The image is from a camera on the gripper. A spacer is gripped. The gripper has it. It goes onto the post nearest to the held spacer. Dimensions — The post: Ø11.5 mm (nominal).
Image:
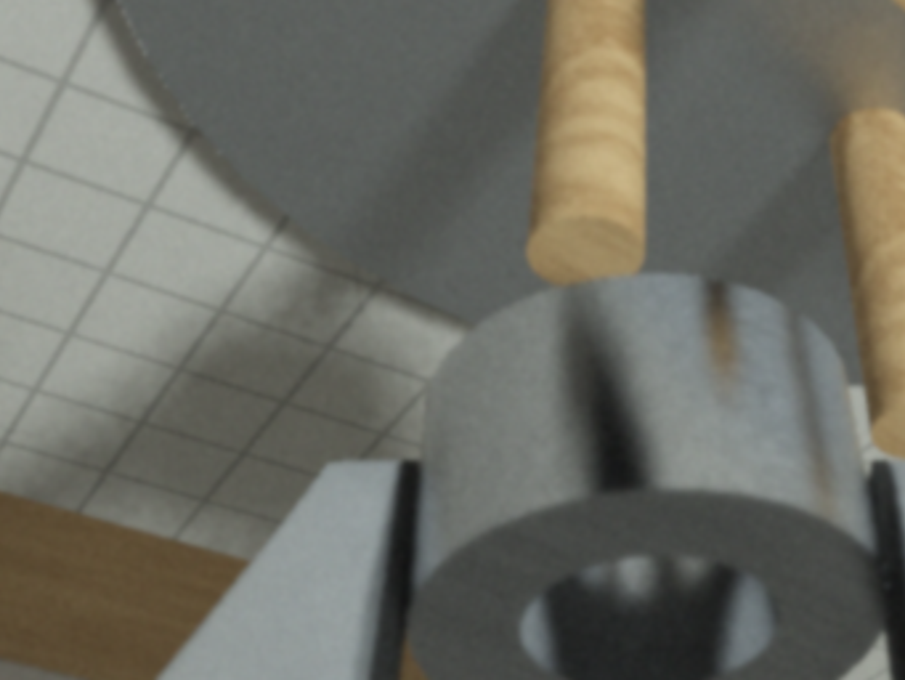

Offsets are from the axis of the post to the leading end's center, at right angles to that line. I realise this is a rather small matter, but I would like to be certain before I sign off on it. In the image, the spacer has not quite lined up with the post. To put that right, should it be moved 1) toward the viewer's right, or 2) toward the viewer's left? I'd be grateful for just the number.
2

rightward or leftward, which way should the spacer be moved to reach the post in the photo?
leftward

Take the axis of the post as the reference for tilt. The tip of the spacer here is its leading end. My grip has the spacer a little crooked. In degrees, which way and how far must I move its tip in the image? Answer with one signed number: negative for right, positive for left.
-3°

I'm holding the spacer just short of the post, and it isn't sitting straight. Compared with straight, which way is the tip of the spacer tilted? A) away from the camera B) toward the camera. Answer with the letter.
A

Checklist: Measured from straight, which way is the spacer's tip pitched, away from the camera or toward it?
The tip is pitched 3° away from the camera.
